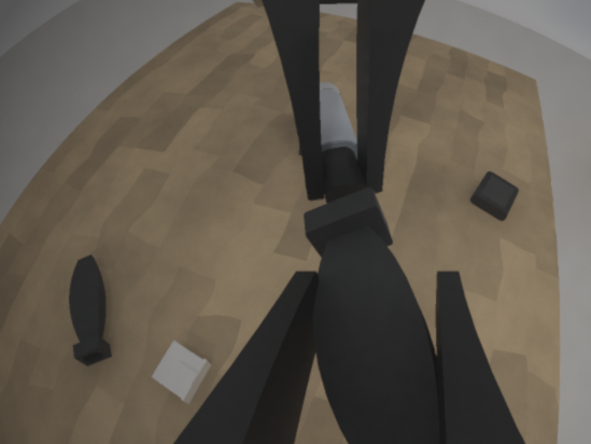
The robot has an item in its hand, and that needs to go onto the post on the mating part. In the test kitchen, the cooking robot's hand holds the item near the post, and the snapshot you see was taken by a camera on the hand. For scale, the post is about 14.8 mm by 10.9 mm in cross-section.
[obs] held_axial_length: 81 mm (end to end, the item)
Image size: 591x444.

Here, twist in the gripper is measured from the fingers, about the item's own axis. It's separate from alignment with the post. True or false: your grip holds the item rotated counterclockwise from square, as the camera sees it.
True
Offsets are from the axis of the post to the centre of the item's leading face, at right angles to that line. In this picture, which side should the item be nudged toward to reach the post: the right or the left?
It should be nudged toward the right.
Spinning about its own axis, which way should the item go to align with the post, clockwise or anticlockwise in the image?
It should go clockwise.
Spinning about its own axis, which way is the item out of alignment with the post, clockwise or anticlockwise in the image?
It's out anticlockwise.
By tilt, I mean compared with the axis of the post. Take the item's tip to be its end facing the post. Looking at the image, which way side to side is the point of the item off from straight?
Right
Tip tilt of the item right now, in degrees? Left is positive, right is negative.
-3°
